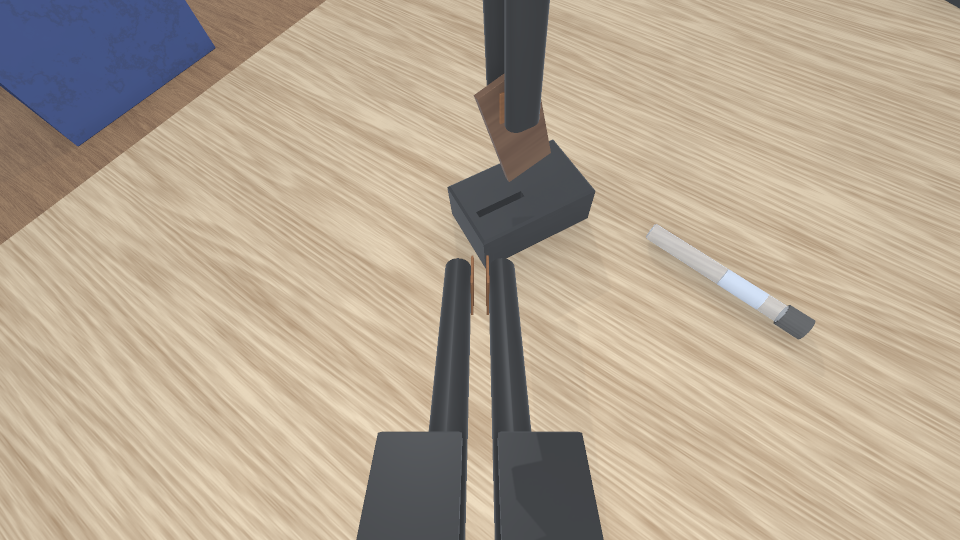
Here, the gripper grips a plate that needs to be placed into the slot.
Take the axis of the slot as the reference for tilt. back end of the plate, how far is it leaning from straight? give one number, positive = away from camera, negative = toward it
-10°

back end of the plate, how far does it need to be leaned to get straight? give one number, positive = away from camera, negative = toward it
+10°

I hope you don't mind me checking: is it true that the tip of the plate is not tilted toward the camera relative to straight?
Yes

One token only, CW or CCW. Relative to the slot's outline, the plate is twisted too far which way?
CCW

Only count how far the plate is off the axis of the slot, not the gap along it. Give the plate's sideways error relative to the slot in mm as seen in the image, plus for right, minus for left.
+14.3 mm

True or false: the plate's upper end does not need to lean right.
false

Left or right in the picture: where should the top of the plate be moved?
Right

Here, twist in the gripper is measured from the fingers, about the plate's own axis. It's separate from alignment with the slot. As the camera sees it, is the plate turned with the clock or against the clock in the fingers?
against

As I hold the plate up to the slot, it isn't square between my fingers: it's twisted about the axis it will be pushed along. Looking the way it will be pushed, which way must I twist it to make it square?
Clockwise

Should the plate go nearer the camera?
Yes

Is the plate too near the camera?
No

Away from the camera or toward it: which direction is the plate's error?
Away from the camera.
